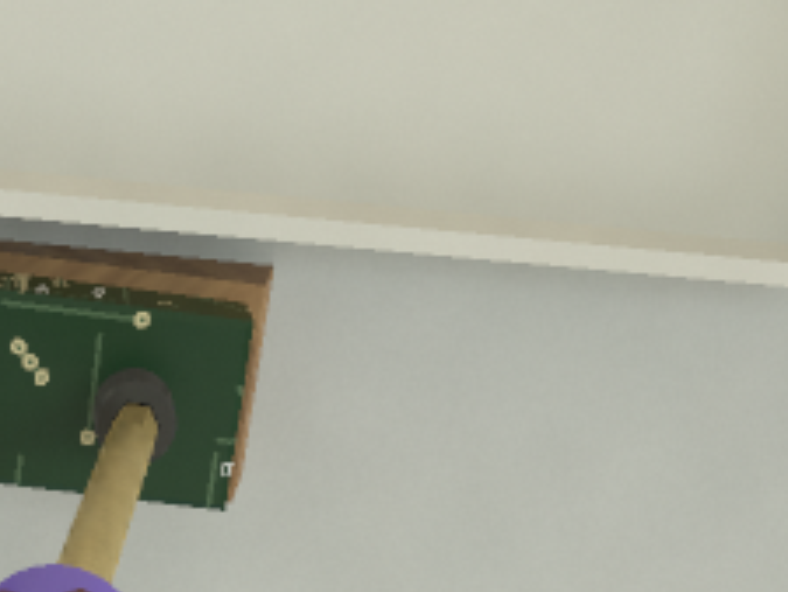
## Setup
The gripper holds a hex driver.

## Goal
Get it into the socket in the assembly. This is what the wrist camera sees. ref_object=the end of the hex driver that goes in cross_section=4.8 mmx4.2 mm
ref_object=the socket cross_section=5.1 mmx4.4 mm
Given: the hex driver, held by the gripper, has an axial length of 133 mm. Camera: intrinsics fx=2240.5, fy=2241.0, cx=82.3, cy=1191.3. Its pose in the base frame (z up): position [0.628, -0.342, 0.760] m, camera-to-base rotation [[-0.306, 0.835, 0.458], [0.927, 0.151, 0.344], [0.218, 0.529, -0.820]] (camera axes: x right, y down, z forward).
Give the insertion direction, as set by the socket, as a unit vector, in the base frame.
[-0.04, 0.20, -0.98]

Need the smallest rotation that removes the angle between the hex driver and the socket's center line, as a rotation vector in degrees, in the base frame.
[-6, -1, 0]

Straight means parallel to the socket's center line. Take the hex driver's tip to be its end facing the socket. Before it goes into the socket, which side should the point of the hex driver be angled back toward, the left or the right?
It should be angled back toward the left.

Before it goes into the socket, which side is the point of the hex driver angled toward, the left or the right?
It's angled toward the right.

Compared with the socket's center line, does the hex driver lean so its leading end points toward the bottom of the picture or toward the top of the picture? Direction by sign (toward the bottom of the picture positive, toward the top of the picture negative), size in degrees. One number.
1

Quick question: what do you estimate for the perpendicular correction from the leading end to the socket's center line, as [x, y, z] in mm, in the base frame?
[0.0, 0.0, 0.0]

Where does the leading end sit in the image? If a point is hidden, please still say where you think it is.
[135, 425]

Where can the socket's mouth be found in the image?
[135, 424]

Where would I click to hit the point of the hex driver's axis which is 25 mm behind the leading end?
[115, 482]

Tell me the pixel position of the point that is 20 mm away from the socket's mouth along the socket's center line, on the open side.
[142, 471]

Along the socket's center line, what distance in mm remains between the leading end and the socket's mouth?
Can't tell exactly when looking along the axis: about 0 to 16 mm. A side view would help.

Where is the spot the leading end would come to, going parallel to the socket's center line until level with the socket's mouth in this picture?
[135, 424]

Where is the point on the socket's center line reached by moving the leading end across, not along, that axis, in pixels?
[135, 425]

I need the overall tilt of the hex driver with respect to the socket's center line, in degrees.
6
